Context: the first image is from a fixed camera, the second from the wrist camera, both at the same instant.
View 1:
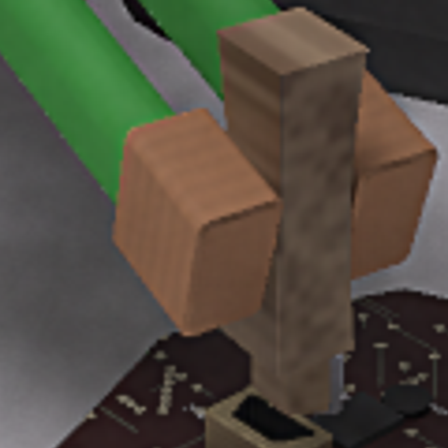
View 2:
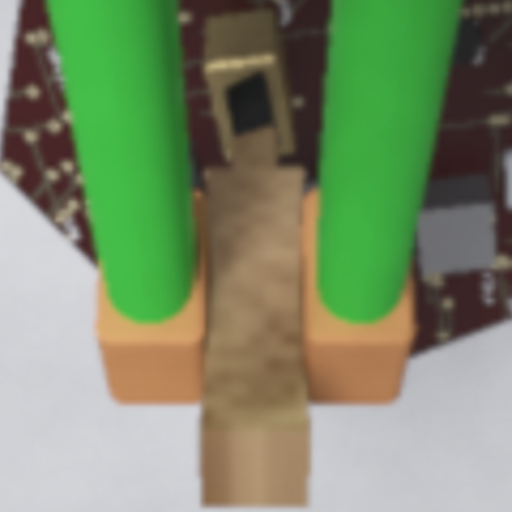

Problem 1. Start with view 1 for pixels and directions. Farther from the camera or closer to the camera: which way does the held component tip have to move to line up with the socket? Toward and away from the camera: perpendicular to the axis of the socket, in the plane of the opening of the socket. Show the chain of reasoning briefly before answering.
View 1: tip at (285, 394), socket at (268, 420)
View 2: tip at (254, 163), socket at (250, 112)
Let g be the gap along the axis, d the offset away from view 1's camera, and s the offset to the right in view 1
s ≈ 1.8 mm
In view 1 it looks 2.8 mm out along the axis: 0.82 g + 0.57 d = 2.8
In view 2 it looks 5.2 mm out along the axis: 0.64 g - 0.64 d + 0.42 s = 5.2
Solving: g = 4.9 mm, d = -2.1 mm
Answer: farther
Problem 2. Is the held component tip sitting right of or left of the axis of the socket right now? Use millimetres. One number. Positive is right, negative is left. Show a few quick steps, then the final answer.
Tip at (285, 394), socket at (268, 420)
Gap along the axis ≈ 4.8 mm
Pushed straight in, it lands at (285, 431)
Its miss has a component of 16.9 px right
Scale that way ≈ 9.22 px/mm
Offset = 16.9 / 9.22 = 1.8 mm
Answer: 1.8
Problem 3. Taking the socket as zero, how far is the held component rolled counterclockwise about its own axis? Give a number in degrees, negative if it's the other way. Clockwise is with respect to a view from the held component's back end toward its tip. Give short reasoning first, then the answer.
Across its tip, its midline runs from (268, 400) to (302, 388)
Matched to the socket, that would run from (270, 402) to (300, 386)
So it's rolled about 9° clockwise
Answer: -9
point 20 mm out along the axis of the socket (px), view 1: (269, 258)
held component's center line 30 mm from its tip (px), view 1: (289, 133)
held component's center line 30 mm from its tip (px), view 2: (254, 386)
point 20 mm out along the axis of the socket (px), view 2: (250, 249)
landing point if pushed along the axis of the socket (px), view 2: (254, 132)
